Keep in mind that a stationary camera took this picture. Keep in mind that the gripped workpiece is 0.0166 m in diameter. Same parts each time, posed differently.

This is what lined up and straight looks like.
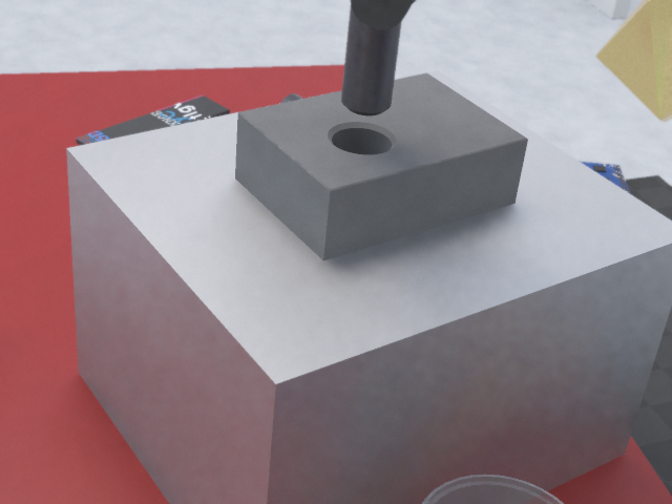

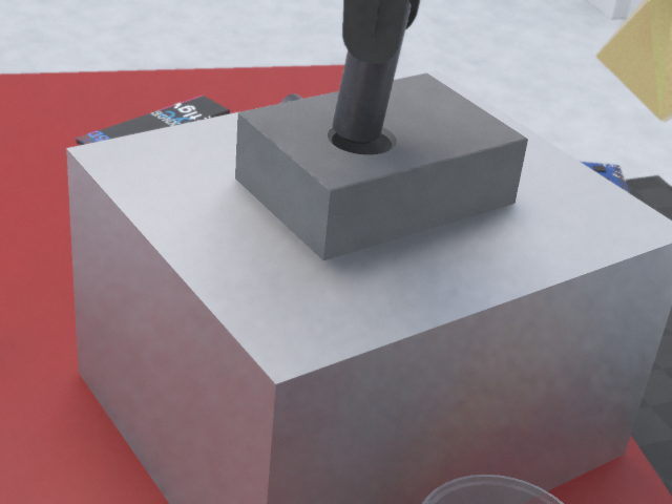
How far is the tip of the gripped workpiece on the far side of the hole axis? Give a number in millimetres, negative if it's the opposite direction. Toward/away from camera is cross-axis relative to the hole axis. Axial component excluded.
0
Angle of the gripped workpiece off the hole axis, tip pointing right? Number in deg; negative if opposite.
-5
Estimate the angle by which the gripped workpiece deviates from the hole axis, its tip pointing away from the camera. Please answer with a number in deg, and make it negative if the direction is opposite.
2
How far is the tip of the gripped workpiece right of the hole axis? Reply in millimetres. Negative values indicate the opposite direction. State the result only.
-2
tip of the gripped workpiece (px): [355, 134]
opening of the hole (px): [362, 137]

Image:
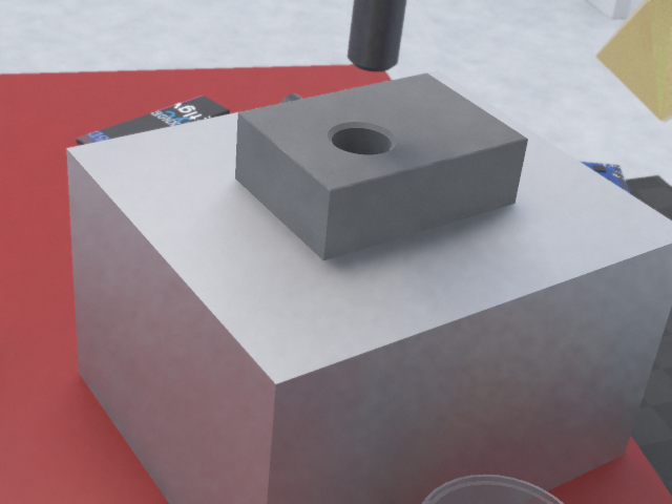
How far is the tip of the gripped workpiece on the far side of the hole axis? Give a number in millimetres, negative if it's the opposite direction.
2
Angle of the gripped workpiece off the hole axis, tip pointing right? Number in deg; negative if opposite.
-1
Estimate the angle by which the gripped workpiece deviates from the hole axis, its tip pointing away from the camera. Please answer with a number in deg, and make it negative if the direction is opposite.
-3
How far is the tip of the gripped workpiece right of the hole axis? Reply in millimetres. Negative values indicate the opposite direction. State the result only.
0
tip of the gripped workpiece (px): [371, 64]
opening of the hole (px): [362, 137]

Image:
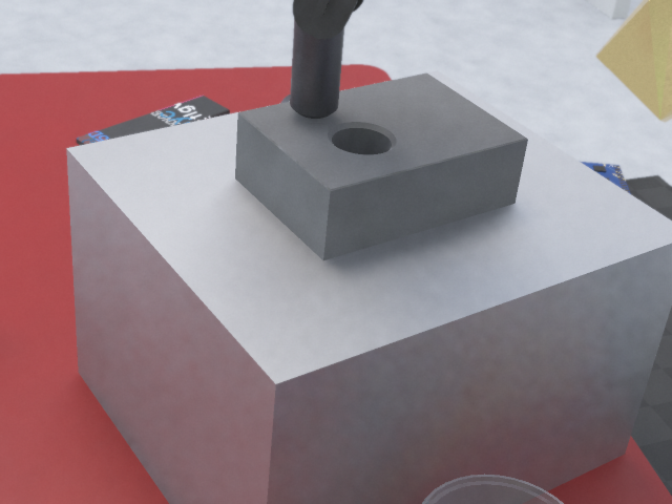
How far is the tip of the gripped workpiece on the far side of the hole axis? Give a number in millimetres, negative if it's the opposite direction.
12
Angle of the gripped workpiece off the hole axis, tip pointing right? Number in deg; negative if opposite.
1
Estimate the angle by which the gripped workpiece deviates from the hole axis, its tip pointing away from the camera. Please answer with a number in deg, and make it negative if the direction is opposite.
3
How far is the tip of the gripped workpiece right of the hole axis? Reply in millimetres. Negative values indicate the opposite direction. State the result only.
-17
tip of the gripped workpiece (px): [313, 109]
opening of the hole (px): [362, 137]
